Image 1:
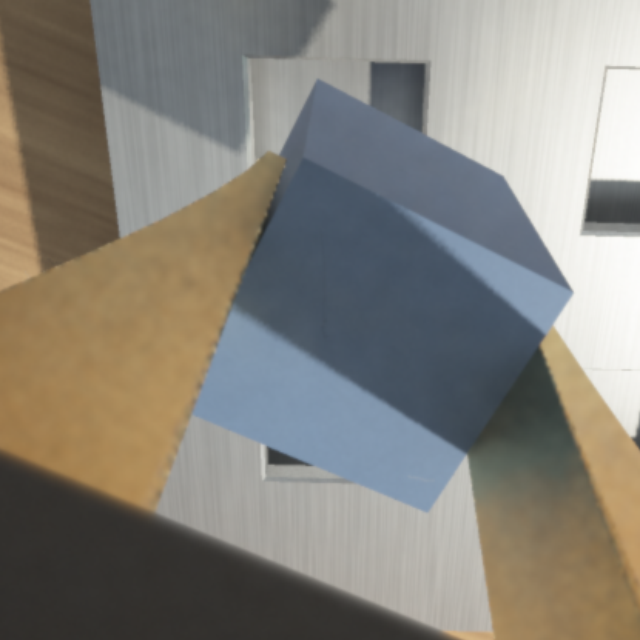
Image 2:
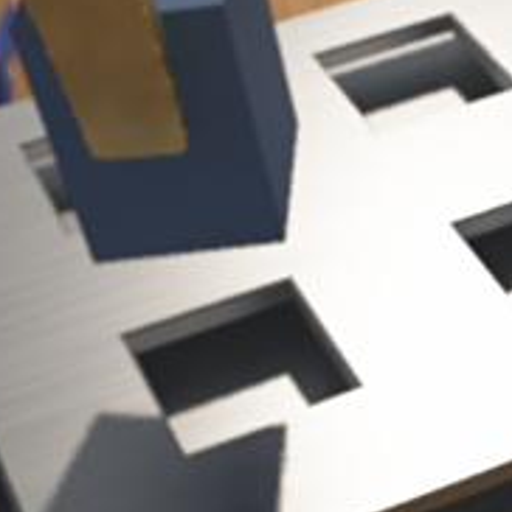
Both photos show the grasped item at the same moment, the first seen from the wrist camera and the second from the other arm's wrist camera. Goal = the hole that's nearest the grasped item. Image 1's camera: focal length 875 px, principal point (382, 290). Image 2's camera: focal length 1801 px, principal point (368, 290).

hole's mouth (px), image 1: (336, 147)
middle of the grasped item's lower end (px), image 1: (363, 218)
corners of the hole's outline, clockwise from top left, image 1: (246, 59), (426, 64), (417, 227), (253, 223)
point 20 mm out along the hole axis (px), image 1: (330, 190)
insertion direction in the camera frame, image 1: [0.00, -0.48, 0.88]
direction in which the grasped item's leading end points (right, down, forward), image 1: [-0.04, -0.39, 0.92]
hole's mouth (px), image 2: (240, 360)
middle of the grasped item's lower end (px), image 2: (199, 192)
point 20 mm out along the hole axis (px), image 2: (225, 268)
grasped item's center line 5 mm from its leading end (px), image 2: (192, 166)
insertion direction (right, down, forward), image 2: [0.07, 0.75, 0.66]
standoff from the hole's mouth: 31.7 mm
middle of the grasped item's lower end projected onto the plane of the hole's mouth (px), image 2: (224, 341)
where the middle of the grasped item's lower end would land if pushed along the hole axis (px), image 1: (367, 145)

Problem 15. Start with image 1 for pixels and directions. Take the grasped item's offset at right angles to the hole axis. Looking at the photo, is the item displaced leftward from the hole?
No

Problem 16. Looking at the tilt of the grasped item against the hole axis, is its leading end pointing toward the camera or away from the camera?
away

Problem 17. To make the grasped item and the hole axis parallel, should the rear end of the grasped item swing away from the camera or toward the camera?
away

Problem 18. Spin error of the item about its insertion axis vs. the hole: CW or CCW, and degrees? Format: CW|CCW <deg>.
CW 26.5

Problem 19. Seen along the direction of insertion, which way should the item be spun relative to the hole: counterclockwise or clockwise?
It should be spun counterclockwise.

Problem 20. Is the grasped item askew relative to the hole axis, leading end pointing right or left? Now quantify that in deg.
left, 1.7°

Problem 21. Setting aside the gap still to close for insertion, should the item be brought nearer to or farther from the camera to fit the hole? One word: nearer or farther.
farther

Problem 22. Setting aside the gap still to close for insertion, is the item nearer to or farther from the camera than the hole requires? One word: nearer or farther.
nearer
